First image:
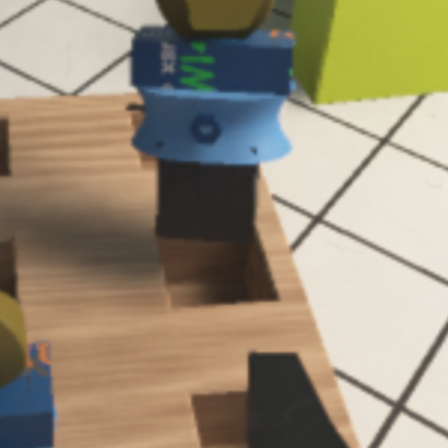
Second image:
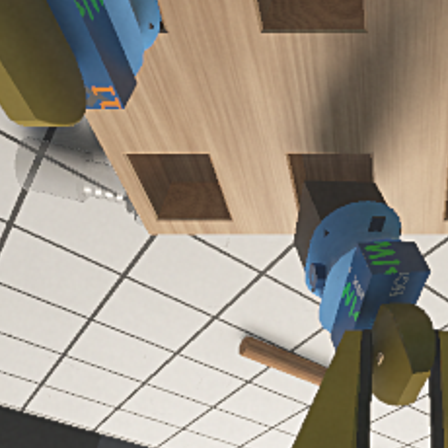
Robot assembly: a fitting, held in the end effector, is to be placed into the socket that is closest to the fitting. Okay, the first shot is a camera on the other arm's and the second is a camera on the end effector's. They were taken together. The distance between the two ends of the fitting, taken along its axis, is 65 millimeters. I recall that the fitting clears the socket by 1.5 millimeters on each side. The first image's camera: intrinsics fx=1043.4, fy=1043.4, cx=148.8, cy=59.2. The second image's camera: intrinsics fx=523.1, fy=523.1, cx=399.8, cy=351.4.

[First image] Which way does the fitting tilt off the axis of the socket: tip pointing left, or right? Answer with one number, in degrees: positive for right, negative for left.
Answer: 5

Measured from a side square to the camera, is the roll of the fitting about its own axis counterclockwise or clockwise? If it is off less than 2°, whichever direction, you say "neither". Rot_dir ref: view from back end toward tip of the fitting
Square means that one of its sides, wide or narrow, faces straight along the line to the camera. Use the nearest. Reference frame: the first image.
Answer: clockwise

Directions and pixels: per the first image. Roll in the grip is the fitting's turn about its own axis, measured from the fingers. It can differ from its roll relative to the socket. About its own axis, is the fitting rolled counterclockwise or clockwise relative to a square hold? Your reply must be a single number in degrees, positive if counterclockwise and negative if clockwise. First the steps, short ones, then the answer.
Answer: Across its tip, its midline runs from [164, 220] to [253, 226]
Square in the fingers, that would run from [164, 225] to [251, 221]
So it's rolled about 18° clockwise
So: -18

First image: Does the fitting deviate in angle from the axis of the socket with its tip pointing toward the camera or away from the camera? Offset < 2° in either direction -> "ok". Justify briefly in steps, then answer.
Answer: If it were straight, the fitting would be seen about 47° from end-on
It's seen about 67° from end-on
Its back end leans 67 - 47 = 20° away from the camera, so its tip points toward the camera
So: toward

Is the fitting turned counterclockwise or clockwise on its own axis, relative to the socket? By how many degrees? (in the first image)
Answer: clockwise, 18°

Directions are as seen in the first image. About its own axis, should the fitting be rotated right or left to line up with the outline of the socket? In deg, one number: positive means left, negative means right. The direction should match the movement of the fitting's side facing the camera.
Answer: -18

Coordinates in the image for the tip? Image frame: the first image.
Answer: [208, 223]

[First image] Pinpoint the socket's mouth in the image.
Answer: [214, 263]

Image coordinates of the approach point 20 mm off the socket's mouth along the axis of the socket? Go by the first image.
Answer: [222, 200]

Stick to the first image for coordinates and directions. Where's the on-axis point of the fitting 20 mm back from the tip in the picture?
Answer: [211, 140]

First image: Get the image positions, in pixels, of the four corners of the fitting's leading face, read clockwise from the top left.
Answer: [170, 203], [255, 209], [250, 244], [158, 237]

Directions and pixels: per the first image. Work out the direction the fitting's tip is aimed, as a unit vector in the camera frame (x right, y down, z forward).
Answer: [-0.01, 0.97, 0.24]

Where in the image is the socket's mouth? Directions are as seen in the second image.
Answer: [334, 189]

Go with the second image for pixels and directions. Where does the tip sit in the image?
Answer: [332, 210]

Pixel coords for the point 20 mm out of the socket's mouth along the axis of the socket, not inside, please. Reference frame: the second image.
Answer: [329, 233]

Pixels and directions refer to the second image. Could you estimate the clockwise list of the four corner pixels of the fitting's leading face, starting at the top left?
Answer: [304, 180], [372, 182], [356, 236], [294, 237]

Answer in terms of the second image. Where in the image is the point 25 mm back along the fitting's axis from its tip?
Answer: [359, 269]

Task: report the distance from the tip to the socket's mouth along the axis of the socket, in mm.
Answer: 12.5 mm

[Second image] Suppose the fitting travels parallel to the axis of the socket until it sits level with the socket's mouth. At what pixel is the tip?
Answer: [335, 183]

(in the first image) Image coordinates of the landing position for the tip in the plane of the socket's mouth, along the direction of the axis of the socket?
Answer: [203, 261]
